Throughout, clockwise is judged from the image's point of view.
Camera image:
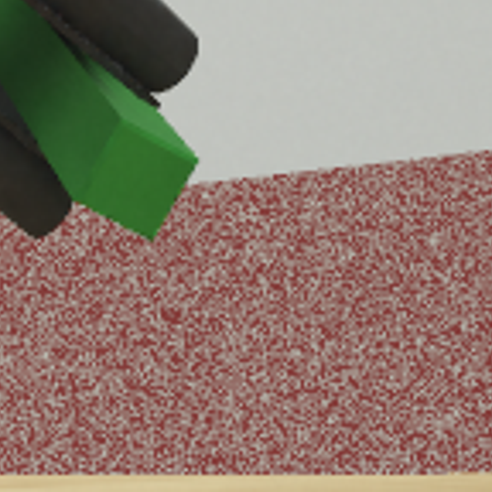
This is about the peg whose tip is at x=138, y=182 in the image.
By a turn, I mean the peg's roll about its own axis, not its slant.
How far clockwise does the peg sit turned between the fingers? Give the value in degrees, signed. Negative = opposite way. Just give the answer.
-11
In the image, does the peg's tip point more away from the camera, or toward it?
toward
